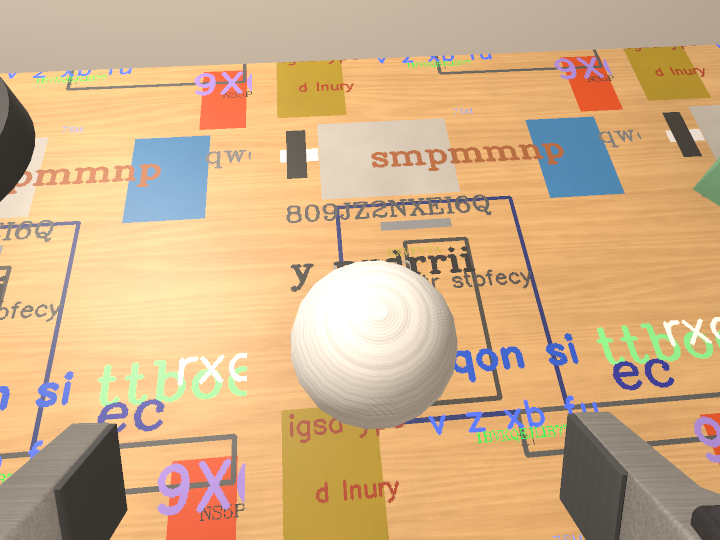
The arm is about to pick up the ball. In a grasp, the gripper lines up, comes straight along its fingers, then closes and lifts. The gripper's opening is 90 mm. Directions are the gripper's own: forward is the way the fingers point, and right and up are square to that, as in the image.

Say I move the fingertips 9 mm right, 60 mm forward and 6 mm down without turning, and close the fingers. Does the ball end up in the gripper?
No.
